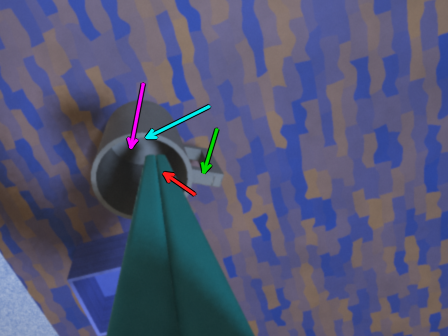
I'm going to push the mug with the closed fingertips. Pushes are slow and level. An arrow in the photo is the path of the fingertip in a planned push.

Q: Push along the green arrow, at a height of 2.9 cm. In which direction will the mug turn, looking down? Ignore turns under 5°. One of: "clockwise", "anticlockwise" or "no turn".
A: clockwise
